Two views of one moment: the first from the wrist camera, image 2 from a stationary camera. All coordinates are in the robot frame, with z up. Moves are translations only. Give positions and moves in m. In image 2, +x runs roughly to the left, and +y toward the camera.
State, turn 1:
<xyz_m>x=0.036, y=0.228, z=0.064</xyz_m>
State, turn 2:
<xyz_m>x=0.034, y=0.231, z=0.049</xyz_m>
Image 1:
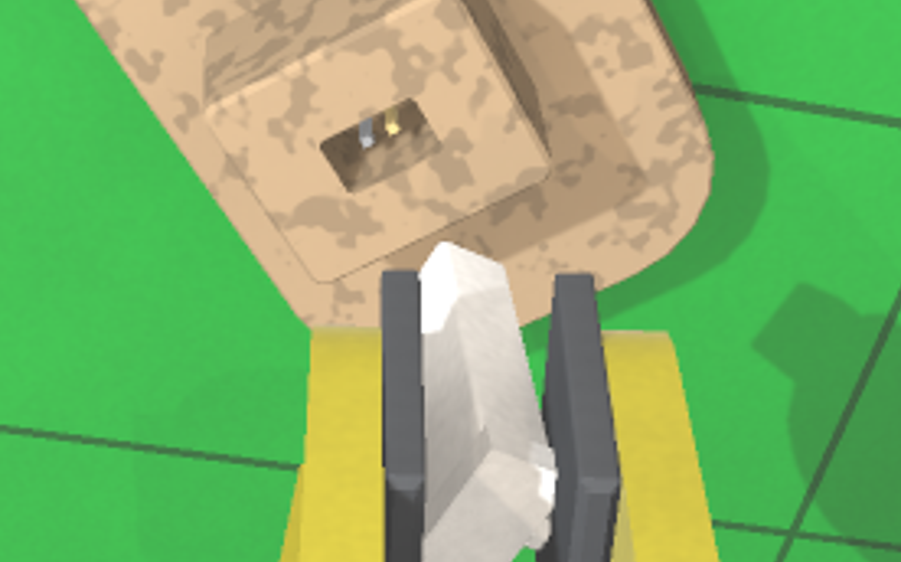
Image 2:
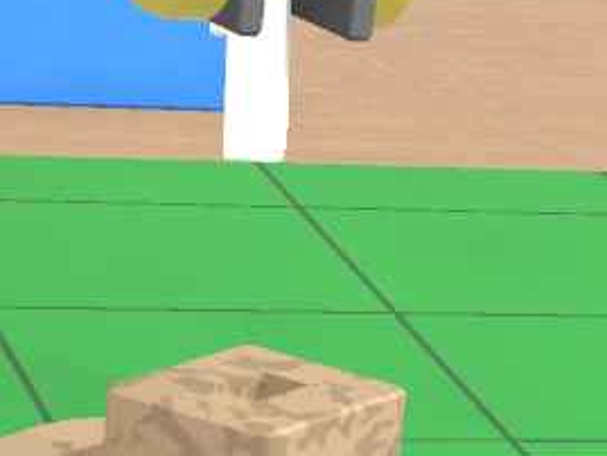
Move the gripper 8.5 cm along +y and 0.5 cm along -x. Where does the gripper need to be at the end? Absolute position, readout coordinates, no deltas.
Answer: x=0.029, y=0.316, z=0.049
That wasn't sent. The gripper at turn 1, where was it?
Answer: x=0.036, y=0.228, z=0.064
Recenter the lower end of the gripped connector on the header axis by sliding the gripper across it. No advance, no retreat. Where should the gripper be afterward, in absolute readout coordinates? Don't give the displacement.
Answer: x=0.032, y=0.228, z=0.049
